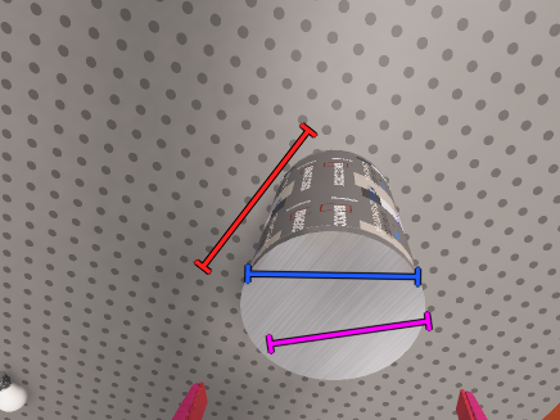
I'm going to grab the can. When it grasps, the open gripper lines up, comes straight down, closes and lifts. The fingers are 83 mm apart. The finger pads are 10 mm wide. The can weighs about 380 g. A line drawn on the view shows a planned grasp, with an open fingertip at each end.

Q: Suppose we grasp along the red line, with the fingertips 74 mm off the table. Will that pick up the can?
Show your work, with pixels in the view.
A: Open fingertips: (202, 266) and (308, 130)
Way in: clear.
Between the pads: nothing. They close 7 mm to the side of it.
Answer: No.
